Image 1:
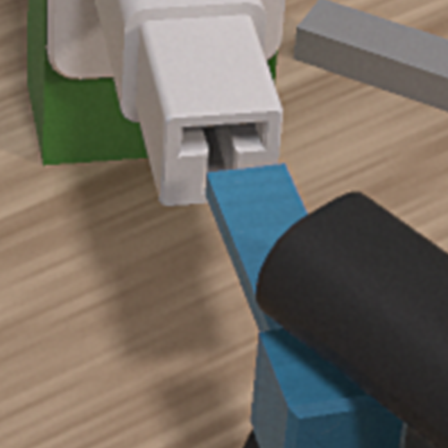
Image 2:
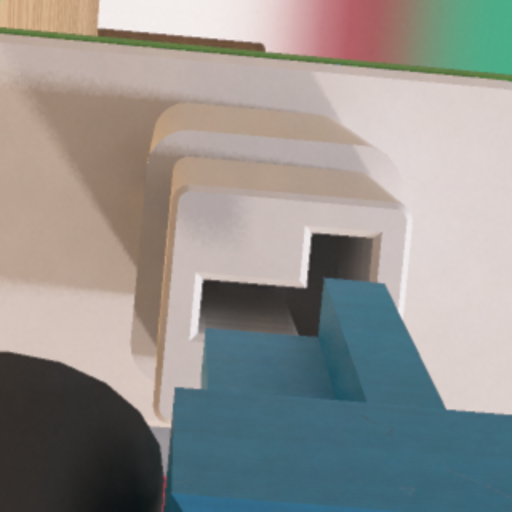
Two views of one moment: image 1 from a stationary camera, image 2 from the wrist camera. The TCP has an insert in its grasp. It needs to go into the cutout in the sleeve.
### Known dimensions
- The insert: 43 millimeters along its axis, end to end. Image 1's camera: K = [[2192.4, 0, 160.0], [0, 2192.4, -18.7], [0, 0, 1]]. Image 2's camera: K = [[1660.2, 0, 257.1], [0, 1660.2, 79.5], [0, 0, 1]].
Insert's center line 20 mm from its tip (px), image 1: x=287, y=305
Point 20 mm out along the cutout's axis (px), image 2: x=307, y=385
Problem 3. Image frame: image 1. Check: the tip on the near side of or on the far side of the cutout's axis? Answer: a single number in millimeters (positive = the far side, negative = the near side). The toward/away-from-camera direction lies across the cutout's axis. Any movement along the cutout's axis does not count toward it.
0
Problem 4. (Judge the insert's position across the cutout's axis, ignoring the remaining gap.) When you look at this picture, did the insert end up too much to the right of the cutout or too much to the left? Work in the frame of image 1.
right
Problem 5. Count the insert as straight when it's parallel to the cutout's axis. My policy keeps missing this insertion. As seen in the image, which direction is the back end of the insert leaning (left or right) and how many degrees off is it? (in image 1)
Right, 4 degrees
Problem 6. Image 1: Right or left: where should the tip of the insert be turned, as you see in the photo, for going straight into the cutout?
right
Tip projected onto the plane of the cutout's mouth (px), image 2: x=281, y=333
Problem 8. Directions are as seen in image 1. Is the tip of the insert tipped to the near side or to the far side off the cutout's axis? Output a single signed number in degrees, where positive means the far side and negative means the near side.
-1
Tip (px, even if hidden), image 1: x=242, y=196
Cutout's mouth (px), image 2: x=283, y=314
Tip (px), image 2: x=289, y=358
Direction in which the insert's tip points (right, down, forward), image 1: [-0.24, -0.57, 0.79]
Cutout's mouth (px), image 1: x=221, y=158
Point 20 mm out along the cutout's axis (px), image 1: x=252, y=264
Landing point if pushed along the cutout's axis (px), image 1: x=230, y=158
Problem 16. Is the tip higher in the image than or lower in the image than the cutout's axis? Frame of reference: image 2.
Lower
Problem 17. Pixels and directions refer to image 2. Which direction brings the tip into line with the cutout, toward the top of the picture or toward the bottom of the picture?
Up
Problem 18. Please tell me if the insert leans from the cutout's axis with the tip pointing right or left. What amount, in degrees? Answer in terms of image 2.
0°
